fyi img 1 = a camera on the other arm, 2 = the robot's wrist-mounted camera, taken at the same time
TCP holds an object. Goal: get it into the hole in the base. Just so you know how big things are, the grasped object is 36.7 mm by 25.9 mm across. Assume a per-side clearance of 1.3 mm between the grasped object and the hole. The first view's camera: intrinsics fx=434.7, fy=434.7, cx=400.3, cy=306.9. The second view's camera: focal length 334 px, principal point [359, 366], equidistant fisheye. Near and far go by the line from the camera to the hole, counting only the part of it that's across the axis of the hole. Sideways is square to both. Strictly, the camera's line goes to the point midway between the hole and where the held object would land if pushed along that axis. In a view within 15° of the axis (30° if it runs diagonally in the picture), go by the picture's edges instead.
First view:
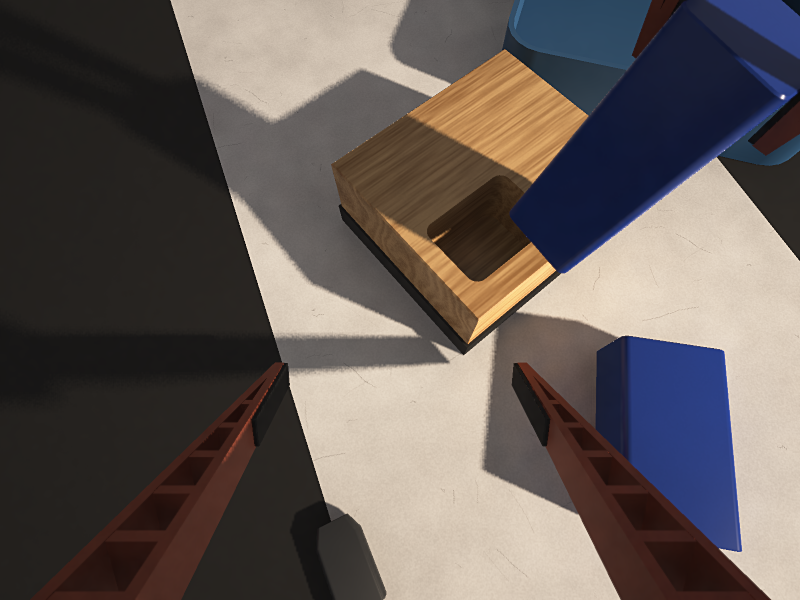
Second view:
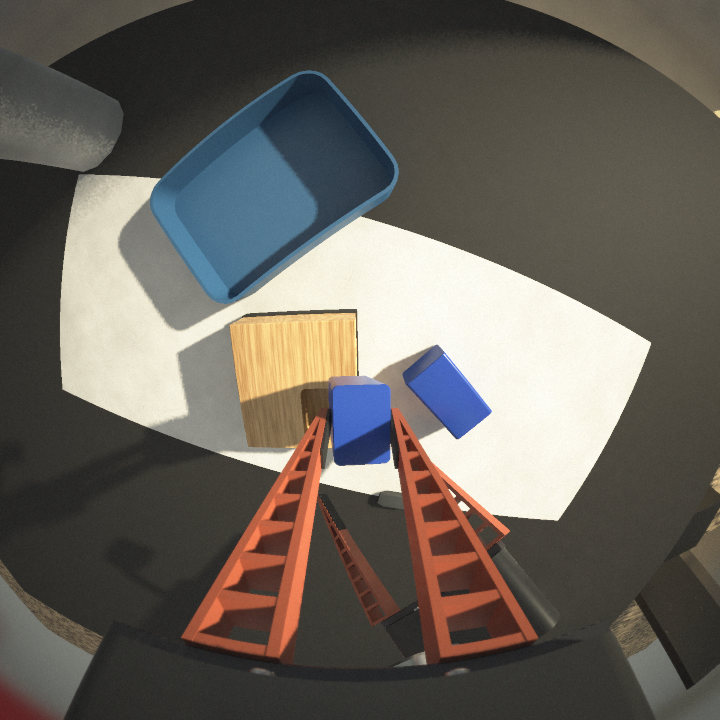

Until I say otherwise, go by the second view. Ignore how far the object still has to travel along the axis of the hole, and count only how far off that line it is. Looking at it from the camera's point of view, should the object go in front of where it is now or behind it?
behind
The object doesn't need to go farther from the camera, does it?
Yes, it does.
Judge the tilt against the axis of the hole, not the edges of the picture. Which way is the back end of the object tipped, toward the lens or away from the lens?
Toward the lens
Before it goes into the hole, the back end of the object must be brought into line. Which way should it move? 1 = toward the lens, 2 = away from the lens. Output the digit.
2
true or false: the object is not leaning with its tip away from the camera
false
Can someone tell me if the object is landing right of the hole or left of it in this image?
It's landing right of it.
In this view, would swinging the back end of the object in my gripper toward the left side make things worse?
No
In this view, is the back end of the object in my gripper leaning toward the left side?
No
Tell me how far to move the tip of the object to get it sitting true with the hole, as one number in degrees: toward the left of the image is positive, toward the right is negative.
-4.0°
